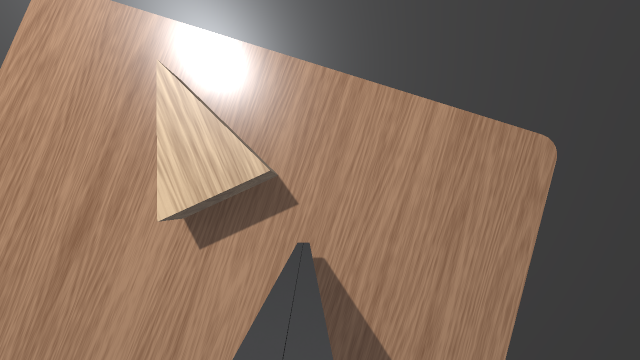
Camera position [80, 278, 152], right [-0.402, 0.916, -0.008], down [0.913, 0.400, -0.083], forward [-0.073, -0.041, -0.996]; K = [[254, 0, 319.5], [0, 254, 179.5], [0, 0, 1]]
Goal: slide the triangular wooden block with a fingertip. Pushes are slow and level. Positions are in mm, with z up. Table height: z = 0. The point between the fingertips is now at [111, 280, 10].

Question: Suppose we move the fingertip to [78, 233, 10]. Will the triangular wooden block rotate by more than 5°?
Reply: Yes

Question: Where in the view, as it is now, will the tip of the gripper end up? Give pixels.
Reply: [251, 165]

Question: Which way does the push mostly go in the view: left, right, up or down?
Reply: up

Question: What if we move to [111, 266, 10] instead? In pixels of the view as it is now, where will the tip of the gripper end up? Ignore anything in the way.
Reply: [280, 244]
